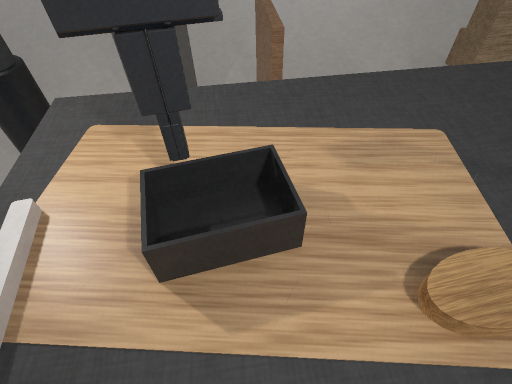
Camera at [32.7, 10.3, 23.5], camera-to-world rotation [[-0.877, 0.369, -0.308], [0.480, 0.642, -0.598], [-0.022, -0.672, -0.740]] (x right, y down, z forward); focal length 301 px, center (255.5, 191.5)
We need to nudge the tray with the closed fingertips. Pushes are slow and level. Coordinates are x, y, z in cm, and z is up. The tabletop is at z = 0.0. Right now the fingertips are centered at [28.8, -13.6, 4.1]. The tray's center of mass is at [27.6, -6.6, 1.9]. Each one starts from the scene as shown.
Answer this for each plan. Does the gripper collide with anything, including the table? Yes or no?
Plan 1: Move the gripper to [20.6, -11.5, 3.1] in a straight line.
No
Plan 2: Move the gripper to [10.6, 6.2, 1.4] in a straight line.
Yes
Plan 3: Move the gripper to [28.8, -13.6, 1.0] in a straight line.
No
